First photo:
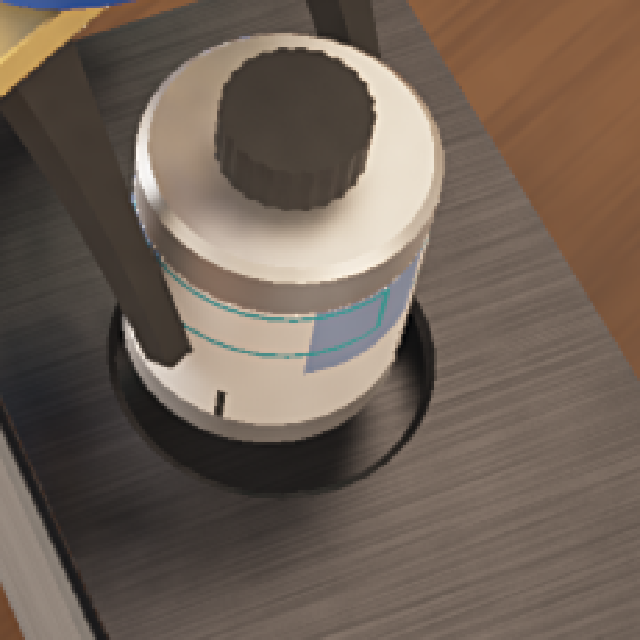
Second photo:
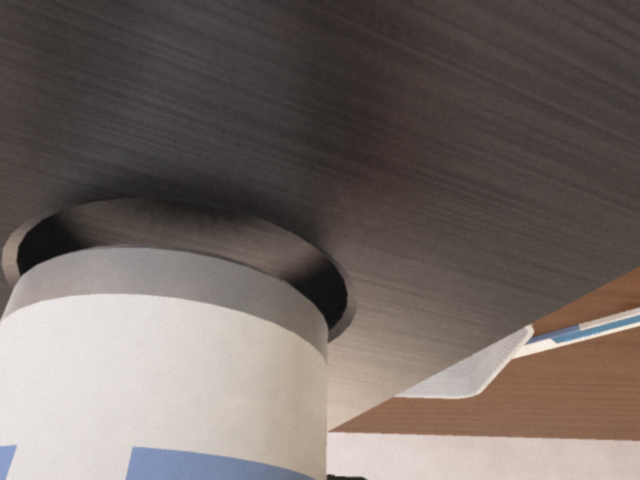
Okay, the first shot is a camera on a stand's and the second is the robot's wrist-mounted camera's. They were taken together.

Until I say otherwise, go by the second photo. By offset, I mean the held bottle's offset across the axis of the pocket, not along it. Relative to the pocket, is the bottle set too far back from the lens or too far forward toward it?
Too far forward toward the lens, 3.8 mm.

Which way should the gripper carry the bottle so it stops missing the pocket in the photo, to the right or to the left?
It should carry it to the right.

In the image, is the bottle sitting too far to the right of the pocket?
No
